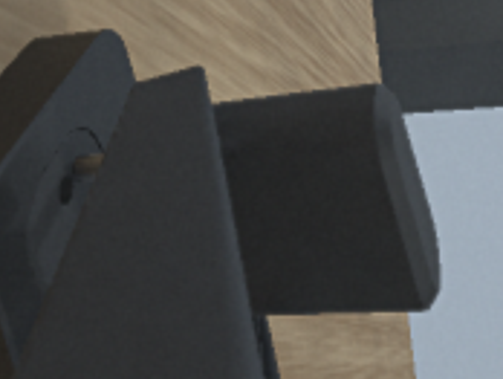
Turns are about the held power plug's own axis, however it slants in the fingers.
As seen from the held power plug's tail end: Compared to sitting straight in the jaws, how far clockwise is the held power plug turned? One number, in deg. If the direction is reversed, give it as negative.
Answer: 0
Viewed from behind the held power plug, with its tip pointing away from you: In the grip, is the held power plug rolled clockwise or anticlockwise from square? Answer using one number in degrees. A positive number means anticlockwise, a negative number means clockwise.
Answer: 0
